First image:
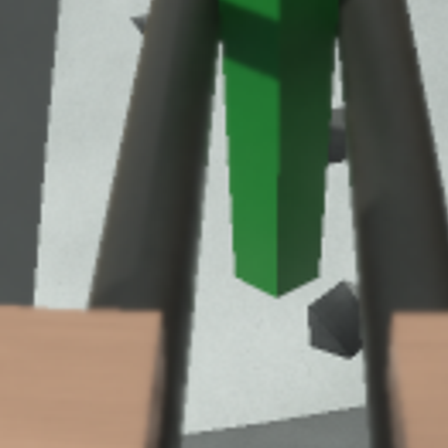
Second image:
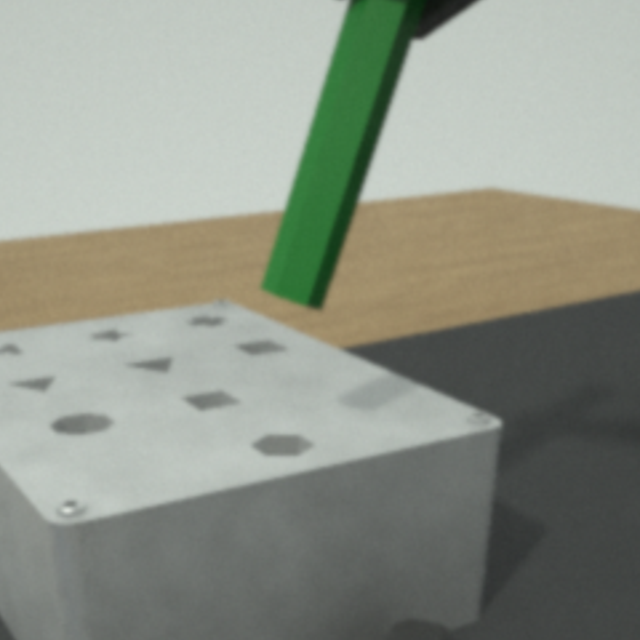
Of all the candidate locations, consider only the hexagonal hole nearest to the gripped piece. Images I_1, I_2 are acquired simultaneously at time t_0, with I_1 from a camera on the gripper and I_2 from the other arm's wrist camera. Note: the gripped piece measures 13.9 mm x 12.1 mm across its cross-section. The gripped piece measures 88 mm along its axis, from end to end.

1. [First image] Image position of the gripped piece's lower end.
[277, 256]

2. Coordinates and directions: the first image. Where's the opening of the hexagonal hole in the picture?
[346, 319]

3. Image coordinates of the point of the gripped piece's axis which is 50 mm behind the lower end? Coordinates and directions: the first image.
[278, 64]

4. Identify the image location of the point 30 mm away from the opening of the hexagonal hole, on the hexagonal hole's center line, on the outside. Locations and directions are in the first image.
[284, 243]

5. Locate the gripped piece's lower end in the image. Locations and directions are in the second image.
[291, 299]

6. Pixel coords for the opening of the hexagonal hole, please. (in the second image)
[282, 444]

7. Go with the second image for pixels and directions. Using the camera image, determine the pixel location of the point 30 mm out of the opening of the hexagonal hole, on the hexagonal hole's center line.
[281, 314]

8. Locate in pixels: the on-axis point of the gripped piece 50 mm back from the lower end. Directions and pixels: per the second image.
[373, 43]

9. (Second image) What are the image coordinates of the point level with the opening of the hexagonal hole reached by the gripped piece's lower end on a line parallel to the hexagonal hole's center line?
[291, 450]

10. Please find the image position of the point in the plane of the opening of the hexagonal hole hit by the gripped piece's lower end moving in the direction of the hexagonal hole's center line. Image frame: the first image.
[348, 340]

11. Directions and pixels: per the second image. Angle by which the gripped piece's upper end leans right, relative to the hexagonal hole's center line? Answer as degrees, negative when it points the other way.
+18.9

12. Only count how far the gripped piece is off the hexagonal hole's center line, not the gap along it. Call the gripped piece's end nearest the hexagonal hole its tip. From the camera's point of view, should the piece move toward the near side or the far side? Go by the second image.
Toward the far side.

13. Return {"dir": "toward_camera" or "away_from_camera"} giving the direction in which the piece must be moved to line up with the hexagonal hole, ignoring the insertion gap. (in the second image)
{"dir": "away_from_camera"}

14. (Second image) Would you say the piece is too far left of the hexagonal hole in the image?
No

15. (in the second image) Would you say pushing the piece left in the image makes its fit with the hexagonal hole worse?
No

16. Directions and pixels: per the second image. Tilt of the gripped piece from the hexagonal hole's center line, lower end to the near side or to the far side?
Near side

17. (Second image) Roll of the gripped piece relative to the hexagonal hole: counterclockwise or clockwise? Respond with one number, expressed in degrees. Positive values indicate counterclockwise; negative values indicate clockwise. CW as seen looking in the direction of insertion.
-3.2
